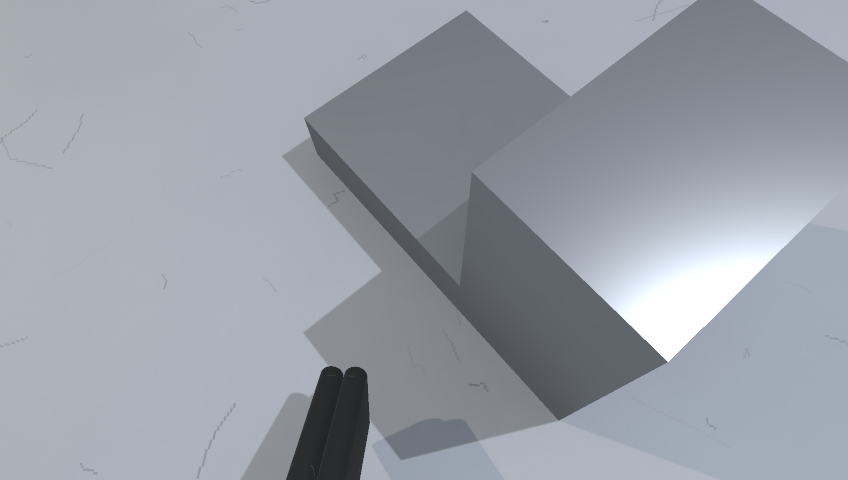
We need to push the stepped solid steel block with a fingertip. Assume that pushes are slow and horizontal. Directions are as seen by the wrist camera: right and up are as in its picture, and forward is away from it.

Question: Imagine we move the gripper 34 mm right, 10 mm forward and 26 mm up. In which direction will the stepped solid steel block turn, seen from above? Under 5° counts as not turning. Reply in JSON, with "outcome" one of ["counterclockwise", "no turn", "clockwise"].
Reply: {"outcome": "no turn"}

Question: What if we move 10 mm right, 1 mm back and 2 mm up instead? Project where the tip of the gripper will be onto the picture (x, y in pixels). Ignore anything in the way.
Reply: (395, 392)
